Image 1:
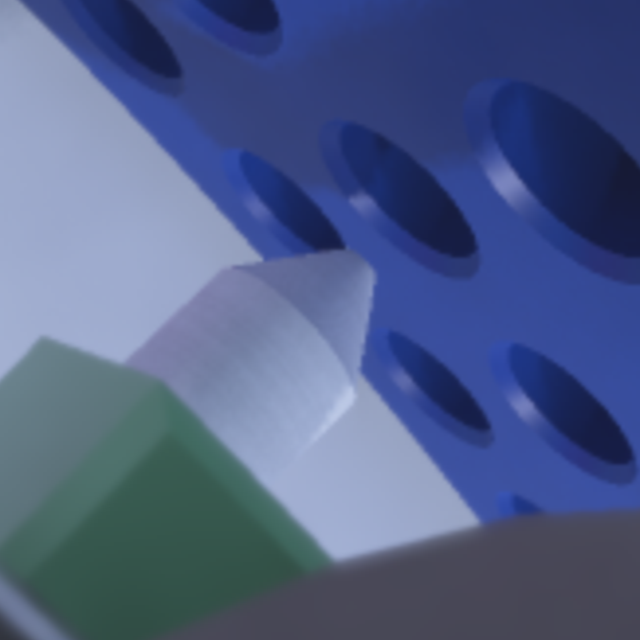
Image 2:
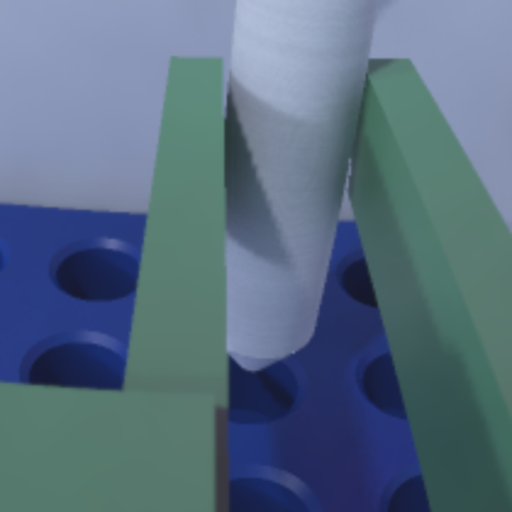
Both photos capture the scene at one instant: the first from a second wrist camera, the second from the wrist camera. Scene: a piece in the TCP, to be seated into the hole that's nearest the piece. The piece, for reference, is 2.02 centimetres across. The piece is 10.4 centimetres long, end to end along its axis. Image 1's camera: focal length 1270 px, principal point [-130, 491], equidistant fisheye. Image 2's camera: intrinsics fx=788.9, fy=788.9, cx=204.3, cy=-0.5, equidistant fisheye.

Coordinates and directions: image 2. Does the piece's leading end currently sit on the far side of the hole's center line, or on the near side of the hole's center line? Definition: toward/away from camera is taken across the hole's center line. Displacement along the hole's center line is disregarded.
near side
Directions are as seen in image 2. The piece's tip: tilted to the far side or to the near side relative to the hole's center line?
far side
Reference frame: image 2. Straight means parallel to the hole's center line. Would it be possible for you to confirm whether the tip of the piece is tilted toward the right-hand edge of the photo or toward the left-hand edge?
It is tilted toward the left-hand edge.
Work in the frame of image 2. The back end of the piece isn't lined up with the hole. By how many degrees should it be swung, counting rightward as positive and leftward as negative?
-2.1°
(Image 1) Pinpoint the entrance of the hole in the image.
[397, 201]
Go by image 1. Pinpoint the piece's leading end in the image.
[359, 264]
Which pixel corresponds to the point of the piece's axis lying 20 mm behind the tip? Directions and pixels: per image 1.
[235, 387]
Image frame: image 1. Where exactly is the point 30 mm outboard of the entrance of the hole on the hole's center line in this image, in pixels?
[224, 380]
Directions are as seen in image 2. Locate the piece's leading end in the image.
[252, 362]
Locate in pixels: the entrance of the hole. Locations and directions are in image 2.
[248, 379]
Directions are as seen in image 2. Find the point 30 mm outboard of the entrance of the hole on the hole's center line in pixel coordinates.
[260, 269]
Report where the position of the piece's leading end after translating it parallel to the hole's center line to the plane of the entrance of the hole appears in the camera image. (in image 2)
[248, 399]
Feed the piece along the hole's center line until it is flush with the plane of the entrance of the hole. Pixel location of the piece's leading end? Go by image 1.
[420, 199]
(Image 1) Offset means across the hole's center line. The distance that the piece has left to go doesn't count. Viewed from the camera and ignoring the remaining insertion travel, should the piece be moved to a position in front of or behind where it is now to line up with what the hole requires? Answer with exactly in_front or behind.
behind
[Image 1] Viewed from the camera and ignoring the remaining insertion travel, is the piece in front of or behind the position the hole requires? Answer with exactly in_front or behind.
in_front
